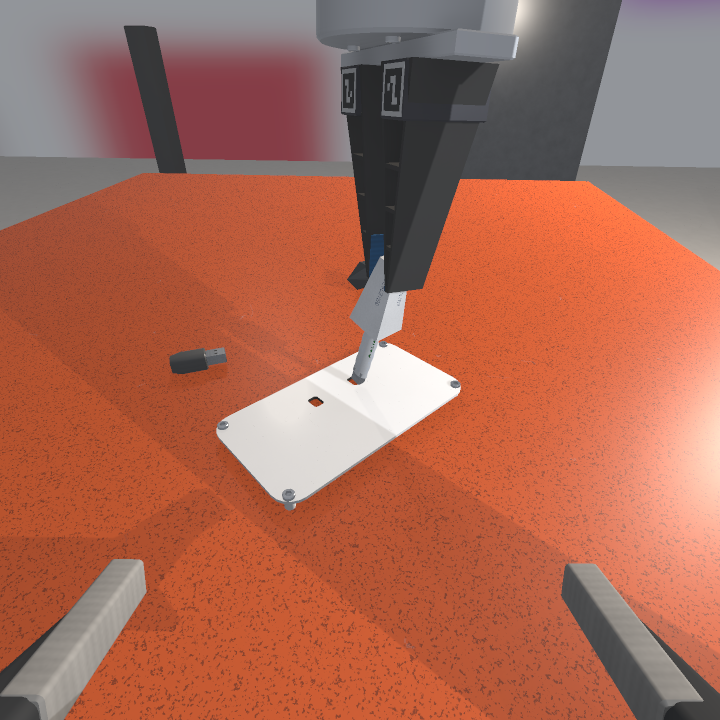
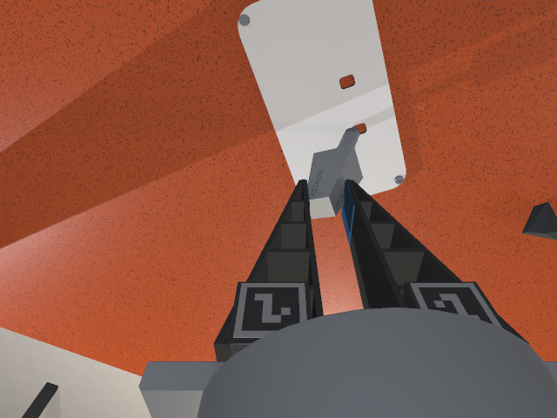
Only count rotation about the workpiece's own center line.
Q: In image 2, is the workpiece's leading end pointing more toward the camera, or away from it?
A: Away

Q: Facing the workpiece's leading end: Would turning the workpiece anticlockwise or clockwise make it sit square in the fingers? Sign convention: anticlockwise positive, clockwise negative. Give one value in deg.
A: +22
